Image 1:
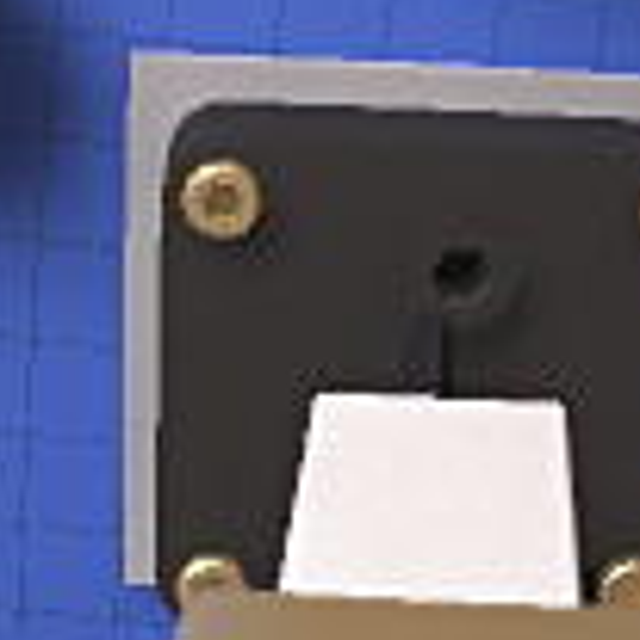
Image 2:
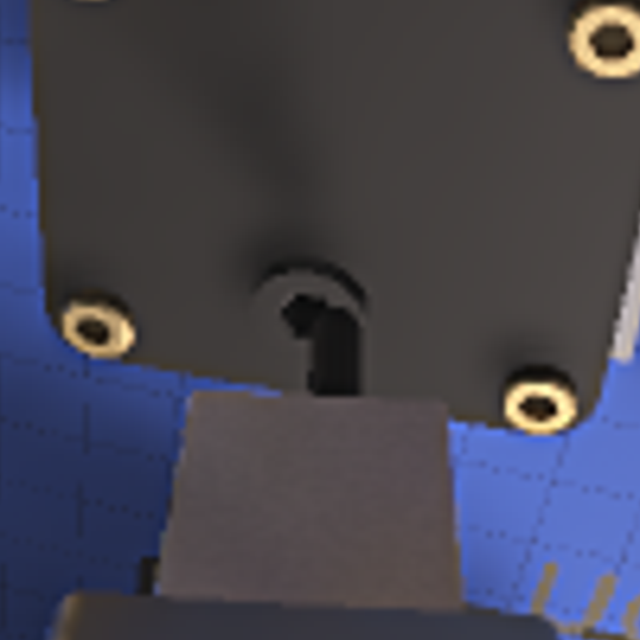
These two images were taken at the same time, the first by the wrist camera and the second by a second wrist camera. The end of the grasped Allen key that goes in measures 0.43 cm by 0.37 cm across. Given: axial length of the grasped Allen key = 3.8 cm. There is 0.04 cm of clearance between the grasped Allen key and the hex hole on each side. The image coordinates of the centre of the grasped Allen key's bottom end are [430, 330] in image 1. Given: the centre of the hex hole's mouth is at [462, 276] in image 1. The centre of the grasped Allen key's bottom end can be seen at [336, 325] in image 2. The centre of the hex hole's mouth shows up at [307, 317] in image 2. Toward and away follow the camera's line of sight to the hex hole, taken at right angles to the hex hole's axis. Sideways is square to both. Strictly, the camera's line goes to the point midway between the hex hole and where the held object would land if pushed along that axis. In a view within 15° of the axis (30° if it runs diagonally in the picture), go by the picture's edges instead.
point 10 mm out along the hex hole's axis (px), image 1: [479, 312]
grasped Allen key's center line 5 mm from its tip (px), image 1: [428, 360]
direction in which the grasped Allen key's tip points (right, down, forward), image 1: [0.03, -0.47, 0.88]
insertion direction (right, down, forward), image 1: [-0.13, -0.29, 0.95]
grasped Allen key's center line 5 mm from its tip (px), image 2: [335, 356]
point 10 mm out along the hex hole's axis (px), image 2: [285, 394]
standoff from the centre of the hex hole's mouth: 4.5 mm
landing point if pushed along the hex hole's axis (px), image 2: [345, 292]
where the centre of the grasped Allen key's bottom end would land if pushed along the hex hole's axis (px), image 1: [424, 314]
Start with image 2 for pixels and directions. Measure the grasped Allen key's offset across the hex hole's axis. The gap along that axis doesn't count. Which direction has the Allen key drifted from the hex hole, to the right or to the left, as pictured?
It has drifted to the right.
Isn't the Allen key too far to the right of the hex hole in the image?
Yes
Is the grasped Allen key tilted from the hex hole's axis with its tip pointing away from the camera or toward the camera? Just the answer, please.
away
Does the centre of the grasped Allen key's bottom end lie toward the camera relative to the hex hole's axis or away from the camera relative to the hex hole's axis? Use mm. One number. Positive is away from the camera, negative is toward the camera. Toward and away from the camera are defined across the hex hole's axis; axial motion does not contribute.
-4.1
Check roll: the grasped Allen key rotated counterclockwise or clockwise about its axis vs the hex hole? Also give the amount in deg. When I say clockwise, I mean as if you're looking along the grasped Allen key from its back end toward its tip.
Unclear from this view: probably between 15 degrees clockwise and 18 degrees counterclockwise. I'd look again from closer, or from another side.
